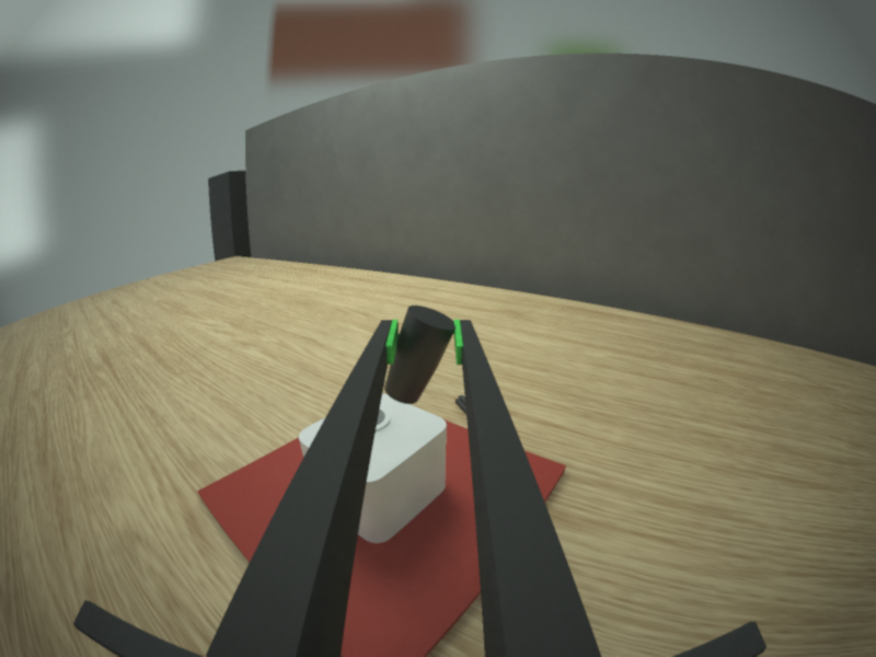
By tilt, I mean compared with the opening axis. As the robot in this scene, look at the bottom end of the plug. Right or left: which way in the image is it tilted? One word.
left

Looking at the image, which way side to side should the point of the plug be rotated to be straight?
Right

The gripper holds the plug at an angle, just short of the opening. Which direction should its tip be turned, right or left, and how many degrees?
Right, 20.9 degrees

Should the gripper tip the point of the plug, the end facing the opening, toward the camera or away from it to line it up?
Toward the camera

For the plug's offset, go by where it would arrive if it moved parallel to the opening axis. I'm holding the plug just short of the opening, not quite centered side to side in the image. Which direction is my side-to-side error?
Rightward.

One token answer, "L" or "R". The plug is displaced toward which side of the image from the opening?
R

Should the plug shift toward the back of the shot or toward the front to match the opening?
Toward the back

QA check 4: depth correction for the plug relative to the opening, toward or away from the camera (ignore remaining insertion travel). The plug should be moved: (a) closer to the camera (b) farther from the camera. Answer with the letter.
b
